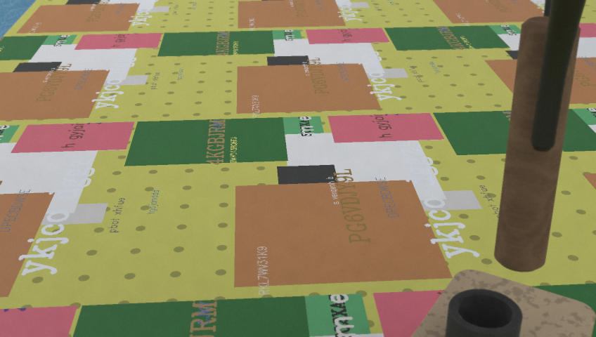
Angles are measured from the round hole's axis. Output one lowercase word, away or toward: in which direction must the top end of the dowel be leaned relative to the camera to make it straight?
toward

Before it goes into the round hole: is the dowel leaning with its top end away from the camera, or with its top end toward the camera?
away

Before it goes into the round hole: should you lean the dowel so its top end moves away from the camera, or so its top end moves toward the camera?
toward

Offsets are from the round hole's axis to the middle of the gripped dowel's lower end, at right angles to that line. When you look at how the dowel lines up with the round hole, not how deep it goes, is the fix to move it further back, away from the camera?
No

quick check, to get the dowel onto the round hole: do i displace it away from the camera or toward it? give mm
toward the camera, 11.0 mm

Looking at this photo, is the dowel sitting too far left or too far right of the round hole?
It's sitting too far right.

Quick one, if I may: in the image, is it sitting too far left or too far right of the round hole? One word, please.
right
